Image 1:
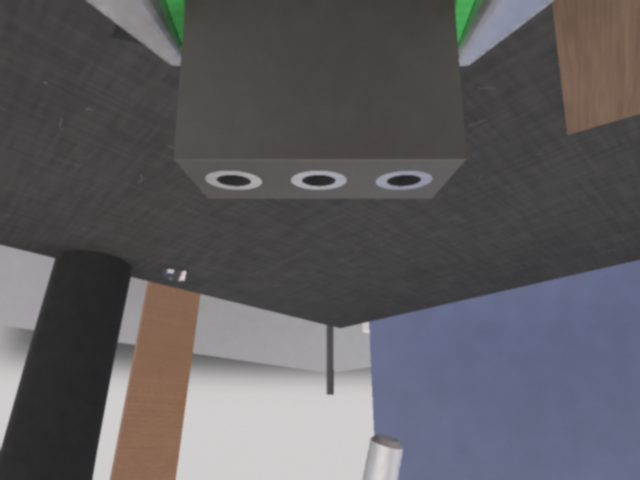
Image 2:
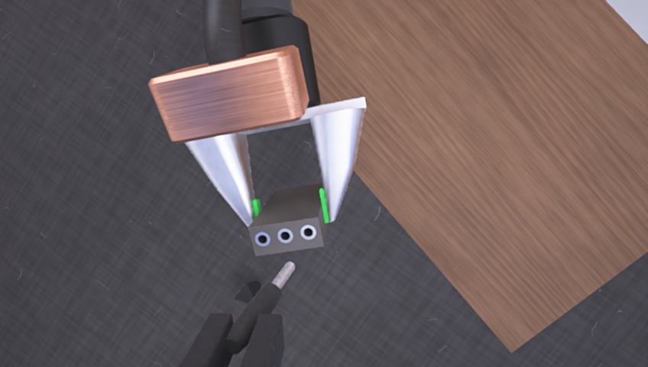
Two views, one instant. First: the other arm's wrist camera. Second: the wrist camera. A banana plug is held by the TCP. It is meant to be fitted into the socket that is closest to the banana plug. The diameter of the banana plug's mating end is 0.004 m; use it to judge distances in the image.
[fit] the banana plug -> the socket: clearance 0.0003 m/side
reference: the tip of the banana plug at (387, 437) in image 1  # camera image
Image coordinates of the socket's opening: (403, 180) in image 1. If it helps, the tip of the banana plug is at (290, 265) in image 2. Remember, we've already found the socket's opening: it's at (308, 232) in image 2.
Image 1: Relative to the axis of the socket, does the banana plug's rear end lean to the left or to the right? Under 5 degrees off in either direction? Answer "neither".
left
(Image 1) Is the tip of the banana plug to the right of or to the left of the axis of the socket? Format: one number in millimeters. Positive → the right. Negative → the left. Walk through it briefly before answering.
Tip at (387, 437), socket at (403, 180)
Gap along the axis ≈ 32.7 mm
Pushed straight in, it lands at (380, 179)
Its miss has a component of 23.7 px to the left
Scale that way ≈ 7.46 px/mm
Offset = 23.7 / 7.46 = 3.2 mm
Final answer: -3.2
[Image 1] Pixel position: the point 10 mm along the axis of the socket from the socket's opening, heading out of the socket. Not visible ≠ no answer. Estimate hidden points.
(406, 252)
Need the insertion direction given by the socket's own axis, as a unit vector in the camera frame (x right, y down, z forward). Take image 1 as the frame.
[0.00, -0.98, 0.20]
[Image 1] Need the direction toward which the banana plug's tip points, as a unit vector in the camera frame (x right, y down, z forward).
[0.23, -0.96, 0.18]
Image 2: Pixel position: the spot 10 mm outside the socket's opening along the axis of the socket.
(305, 241)
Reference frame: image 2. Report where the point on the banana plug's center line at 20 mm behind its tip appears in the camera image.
(269, 295)
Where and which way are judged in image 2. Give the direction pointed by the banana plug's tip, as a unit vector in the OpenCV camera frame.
[0.28, -0.30, 0.91]
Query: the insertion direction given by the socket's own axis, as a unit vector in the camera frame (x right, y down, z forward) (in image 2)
[0.06, -0.26, 0.96]
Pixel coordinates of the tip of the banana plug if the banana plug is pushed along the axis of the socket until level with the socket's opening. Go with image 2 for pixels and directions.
(301, 232)
